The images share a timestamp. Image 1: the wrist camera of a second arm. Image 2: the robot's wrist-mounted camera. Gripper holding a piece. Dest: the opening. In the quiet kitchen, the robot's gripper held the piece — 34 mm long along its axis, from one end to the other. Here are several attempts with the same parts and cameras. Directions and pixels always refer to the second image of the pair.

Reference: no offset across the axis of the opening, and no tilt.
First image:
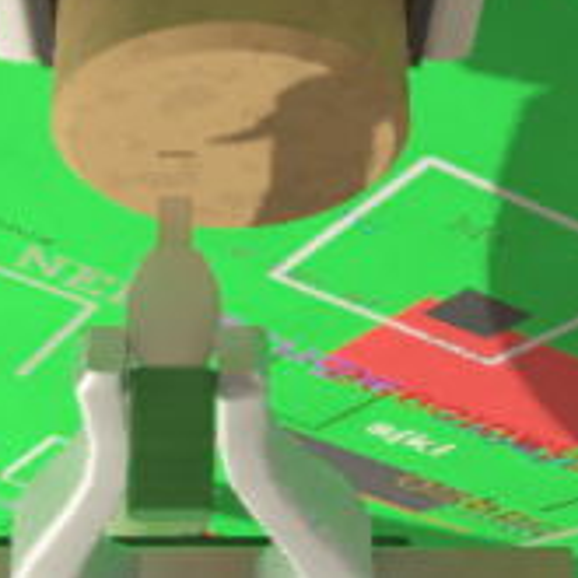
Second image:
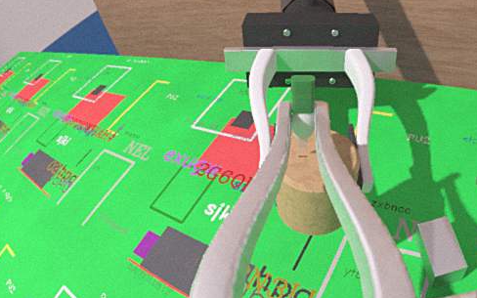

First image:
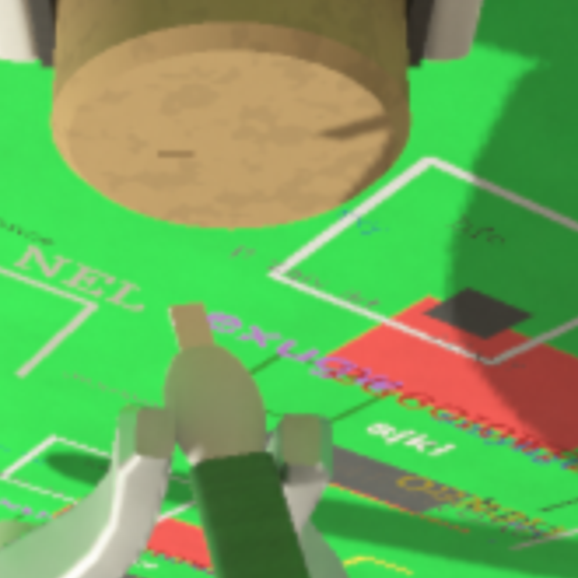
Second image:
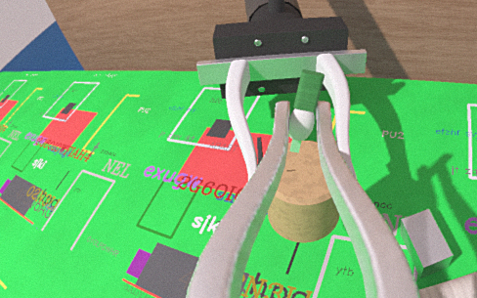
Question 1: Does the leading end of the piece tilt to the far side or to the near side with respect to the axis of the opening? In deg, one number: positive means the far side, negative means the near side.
-13.0
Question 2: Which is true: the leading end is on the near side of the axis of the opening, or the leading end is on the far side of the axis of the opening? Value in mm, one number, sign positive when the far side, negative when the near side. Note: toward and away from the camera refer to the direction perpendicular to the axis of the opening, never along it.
-3.4
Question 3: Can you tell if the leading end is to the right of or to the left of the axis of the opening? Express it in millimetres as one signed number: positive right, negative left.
1.4
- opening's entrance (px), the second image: (291, 170)
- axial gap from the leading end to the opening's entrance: 15.8 mm
